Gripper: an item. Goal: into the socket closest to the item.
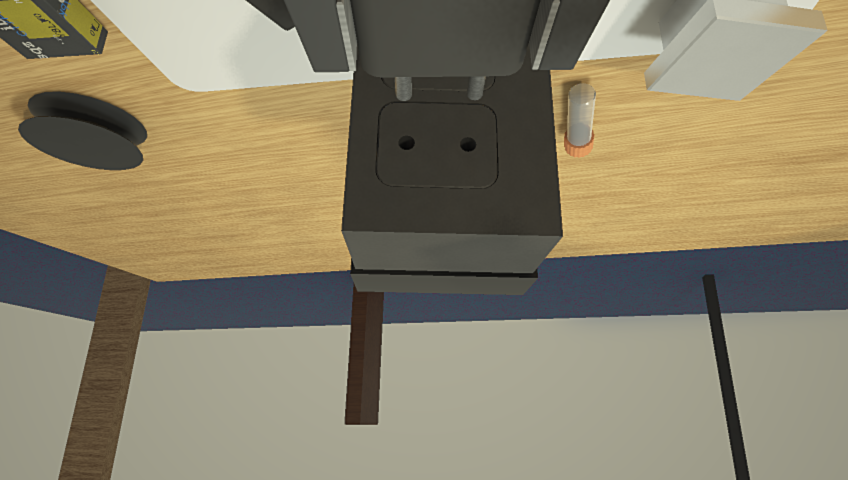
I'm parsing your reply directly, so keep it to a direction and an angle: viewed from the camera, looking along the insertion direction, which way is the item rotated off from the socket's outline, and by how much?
counterclockwise 2°

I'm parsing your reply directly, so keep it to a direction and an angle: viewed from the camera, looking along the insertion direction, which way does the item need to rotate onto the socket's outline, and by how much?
clockwise 2°

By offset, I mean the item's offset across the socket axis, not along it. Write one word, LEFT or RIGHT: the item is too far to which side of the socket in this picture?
LEFT

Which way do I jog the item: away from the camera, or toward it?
toward

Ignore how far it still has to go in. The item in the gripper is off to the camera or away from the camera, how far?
Away from the camera, 2.2 mm.

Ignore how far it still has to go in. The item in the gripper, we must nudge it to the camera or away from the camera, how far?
To the camera, 2.2 mm.
